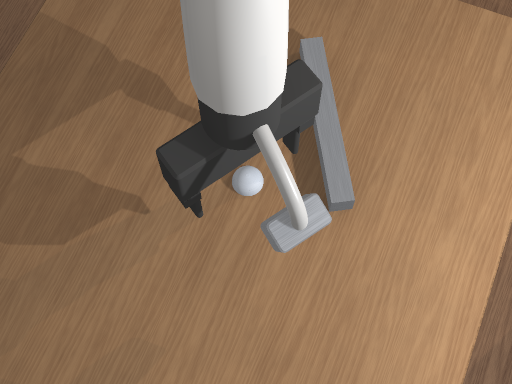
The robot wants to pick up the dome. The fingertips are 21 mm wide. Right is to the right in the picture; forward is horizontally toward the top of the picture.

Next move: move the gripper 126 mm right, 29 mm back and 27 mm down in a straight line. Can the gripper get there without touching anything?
No
